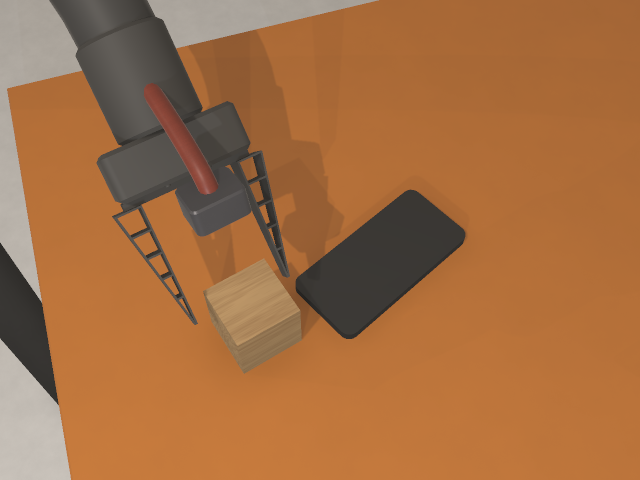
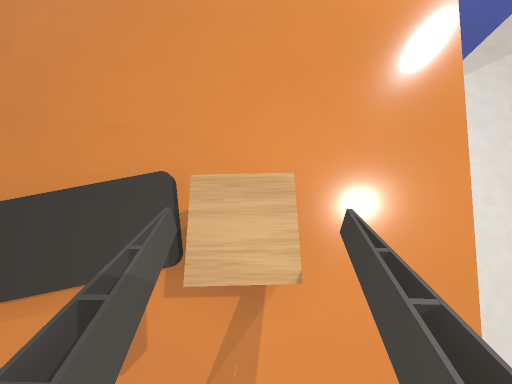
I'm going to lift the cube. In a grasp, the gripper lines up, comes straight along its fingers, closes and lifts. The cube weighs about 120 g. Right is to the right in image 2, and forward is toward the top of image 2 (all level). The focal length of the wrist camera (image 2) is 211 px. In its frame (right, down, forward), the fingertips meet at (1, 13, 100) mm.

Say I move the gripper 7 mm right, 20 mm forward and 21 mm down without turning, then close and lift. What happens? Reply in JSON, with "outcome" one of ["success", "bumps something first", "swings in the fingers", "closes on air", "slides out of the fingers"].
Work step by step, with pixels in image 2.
Open fingertips: (202, 192) and (337, 193)
Their height above the table: 50 mm
Way in: a finger hits the cube at (192, 225).
Answer: {"outcome": "bumps something first"}

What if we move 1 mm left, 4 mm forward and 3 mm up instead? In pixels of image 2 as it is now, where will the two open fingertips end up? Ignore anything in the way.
(171, 210) and (343, 211)

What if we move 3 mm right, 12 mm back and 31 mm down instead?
(197, 247) and (330, 248)
